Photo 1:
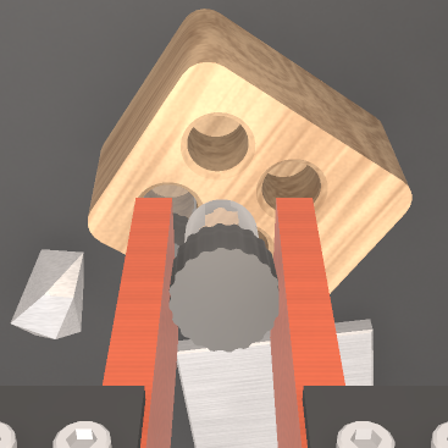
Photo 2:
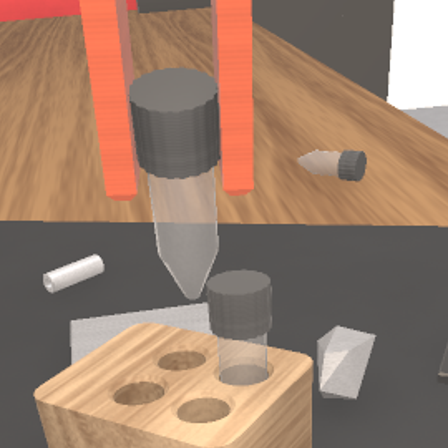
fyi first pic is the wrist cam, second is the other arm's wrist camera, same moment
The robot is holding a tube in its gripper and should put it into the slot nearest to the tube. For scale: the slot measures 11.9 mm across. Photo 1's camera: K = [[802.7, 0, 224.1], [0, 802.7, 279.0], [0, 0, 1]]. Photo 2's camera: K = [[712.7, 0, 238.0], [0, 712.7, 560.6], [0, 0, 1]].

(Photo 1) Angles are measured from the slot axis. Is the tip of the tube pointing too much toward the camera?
No
